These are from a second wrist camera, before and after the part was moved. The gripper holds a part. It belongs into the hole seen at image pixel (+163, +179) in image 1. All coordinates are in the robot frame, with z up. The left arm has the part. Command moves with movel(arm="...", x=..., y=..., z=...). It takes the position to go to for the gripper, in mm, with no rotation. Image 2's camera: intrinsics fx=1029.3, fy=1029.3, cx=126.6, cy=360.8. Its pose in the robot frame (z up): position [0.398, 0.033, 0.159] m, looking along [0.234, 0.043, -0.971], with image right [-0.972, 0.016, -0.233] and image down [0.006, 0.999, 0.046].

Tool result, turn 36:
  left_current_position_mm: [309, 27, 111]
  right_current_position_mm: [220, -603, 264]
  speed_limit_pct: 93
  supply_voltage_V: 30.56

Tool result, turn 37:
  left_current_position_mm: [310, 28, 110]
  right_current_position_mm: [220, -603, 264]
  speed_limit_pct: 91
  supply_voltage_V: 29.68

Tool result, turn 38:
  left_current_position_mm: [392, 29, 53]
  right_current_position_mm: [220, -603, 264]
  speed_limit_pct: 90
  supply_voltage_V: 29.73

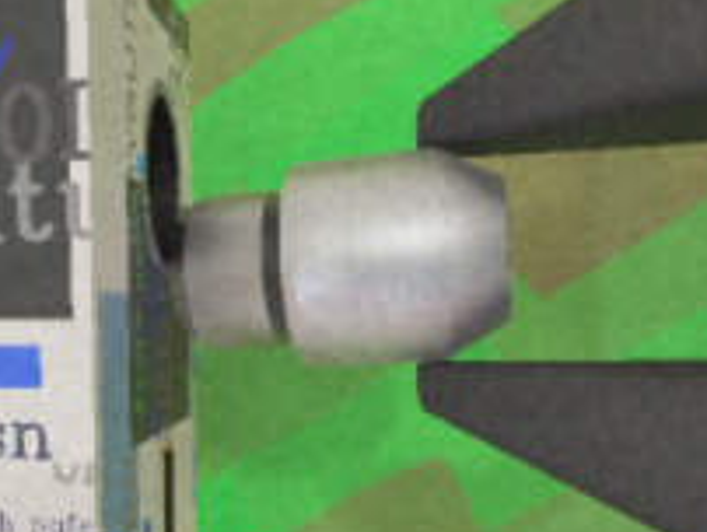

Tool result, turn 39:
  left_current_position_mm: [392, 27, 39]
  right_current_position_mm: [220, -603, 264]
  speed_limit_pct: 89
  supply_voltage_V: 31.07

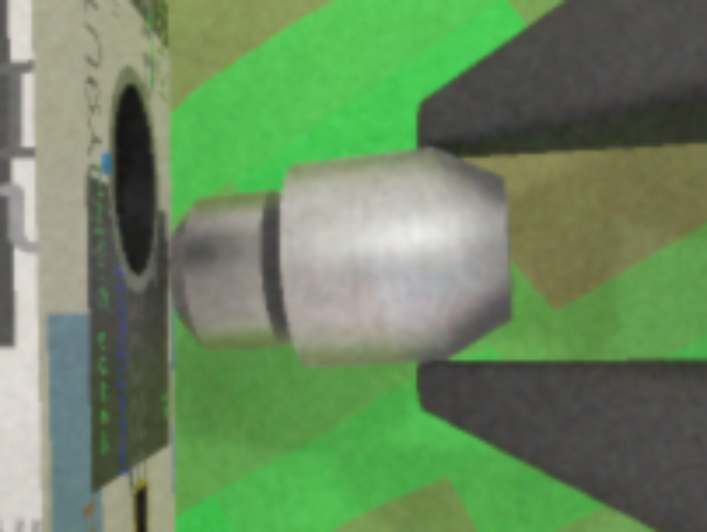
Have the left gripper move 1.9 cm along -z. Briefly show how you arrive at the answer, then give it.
Now at [392, 27, 39]
Move by [0, 0, -19]
x: 392 + 0 = 392
y: 27 + 0 = 27
z: 39 - 19 = 20
Answer: movel(arm="left", x=392, y=27, z=20)
